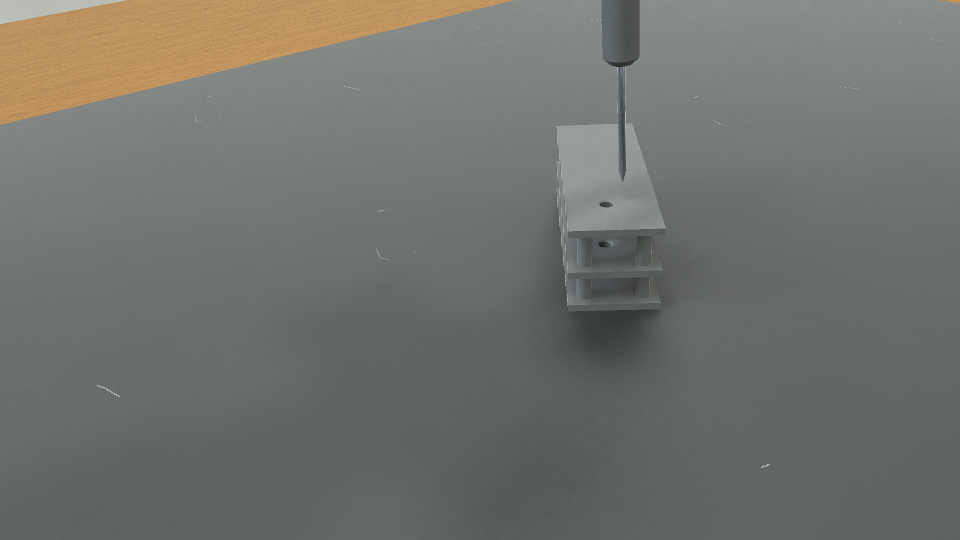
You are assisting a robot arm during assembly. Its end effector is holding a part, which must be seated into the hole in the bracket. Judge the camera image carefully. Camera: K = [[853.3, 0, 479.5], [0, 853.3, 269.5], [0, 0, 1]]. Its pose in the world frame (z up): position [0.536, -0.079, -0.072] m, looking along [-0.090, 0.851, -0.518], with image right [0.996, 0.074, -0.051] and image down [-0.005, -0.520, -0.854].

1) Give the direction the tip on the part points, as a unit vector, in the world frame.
[0.04, -0.02, -1.00]

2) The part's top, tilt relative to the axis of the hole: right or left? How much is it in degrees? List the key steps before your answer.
Tip at (622, 181)
50 mm back along its center line: (620, 27)
If it were straight, that would be at (628, 28)
The difference has a component of 7.7 px left
At about 3.42 px/mm, that's 7.7 / 3.42 = 2.3 mm
Its top leans asin(2.3 / 50) = 3° that way, so its tip points right
Answer: left, 3°

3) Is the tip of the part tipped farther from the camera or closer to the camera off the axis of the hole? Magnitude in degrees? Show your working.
If it were straight, the part would be seen about 65° from end-on
It's seen about 65° from end-on
Its top leans 65 - 65 = 0°
Answer: 0°

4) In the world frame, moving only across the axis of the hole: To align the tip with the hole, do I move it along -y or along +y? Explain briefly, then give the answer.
Move right ≈ -5.0 mm, along [1.00, -0.07, 0.00]
Move farther from the camera ≈ -3.6 mm, along [0.07, 1.00, 0.00]
y: -5.0 × -0.07 + -3.6 × 1.0 = -3.2 mm
Answer: -y

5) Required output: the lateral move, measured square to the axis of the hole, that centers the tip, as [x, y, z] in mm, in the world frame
[-5.2, -3.3, 0.0]

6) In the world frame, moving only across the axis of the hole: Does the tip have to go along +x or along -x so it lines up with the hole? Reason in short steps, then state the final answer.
Move right ≈ -5.0 mm, along [1.00, -0.07, 0.00]
Move farther from the camera ≈ -3.6 mm, along [0.07, 1.00, 0.00]
x: -5.0 × 1.0 + -3.6 × 0.07 = -5.3 mm
Answer: -x

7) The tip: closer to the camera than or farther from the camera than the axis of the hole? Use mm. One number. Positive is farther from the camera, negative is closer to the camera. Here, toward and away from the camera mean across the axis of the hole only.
3.6

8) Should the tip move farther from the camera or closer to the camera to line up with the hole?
closer

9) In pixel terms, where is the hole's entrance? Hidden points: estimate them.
(606, 203)

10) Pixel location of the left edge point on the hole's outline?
(599, 203)

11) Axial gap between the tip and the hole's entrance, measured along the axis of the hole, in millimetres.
6.3 mm

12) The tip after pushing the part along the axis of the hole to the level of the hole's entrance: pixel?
(621, 198)

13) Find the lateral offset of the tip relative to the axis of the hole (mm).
6.2 mm
